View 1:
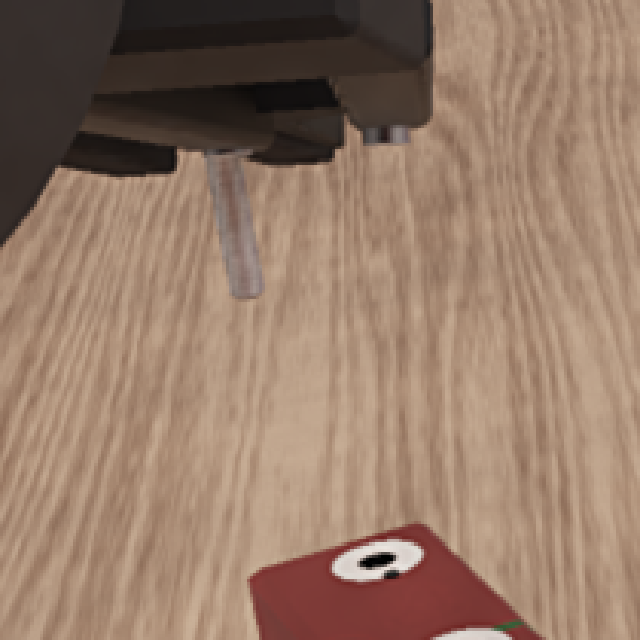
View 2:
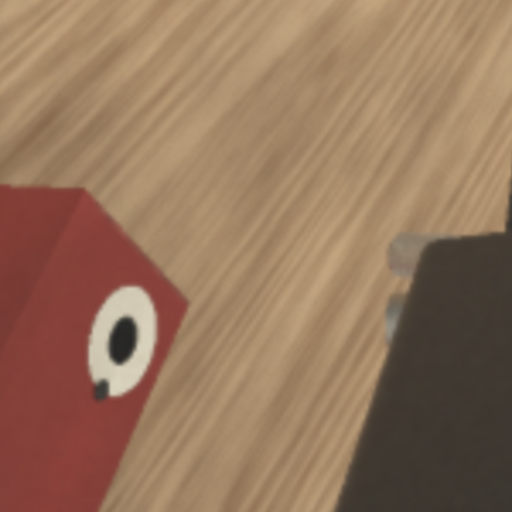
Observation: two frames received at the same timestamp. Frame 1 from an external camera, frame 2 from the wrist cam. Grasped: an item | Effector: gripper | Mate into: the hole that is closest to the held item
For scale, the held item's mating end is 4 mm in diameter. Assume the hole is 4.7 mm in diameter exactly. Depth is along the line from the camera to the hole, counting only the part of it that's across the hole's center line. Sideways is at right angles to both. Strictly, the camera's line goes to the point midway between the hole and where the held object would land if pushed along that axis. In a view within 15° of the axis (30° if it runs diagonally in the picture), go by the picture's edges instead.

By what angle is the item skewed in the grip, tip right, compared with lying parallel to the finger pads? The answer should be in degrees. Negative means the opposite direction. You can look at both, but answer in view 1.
2
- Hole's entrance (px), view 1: (377, 560)
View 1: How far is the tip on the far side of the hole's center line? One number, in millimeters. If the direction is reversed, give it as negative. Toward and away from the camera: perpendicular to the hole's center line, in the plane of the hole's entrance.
5
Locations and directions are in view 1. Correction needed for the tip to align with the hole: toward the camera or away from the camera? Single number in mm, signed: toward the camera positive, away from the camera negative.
5
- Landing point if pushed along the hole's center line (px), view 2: (120, 239)
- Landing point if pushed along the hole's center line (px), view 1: (301, 557)
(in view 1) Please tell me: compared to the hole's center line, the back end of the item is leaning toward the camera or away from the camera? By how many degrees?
Away, 1°
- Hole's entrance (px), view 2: (123, 340)
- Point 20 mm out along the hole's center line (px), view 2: (290, 354)
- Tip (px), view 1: (248, 296)
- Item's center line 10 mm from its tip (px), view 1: (232, 209)
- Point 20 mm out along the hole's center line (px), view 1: (346, 397)
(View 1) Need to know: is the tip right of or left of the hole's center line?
Left
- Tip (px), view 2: (394, 254)
